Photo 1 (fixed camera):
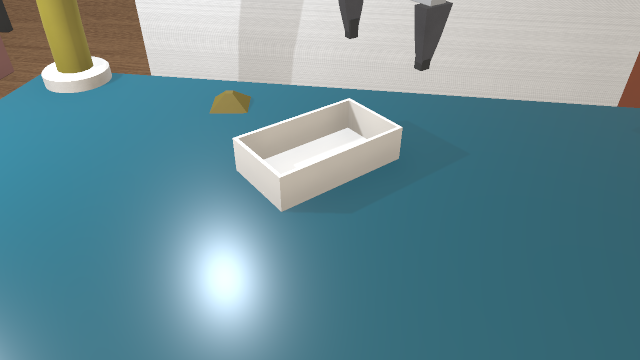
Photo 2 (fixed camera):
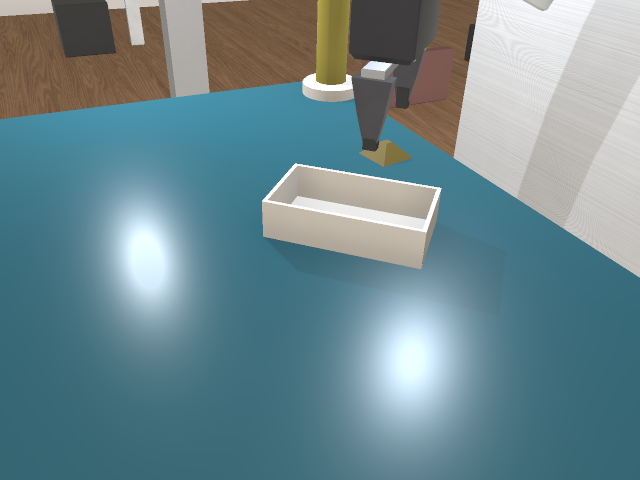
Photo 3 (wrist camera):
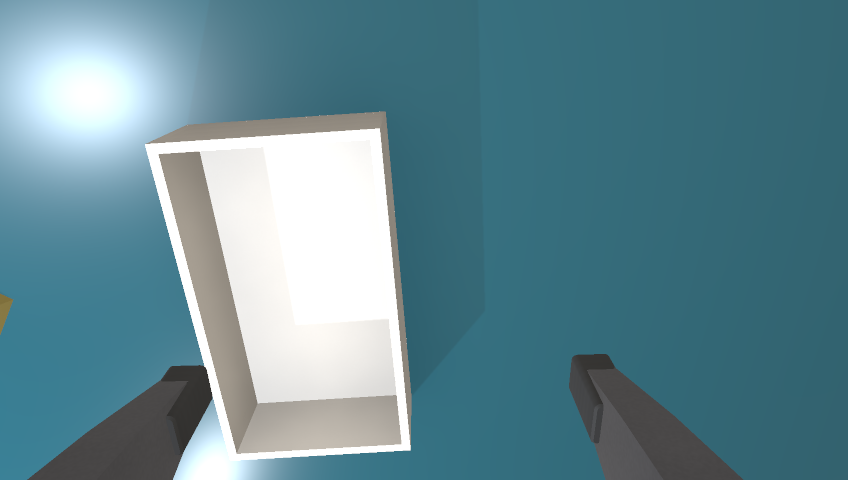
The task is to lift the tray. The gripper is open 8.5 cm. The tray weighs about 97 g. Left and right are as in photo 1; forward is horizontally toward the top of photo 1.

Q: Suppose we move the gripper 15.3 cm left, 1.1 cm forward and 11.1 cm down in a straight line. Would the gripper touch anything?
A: Yes.
